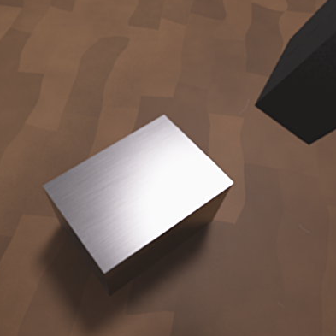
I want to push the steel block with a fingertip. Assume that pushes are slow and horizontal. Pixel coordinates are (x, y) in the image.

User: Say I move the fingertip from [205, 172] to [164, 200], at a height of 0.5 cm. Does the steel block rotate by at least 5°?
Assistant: No
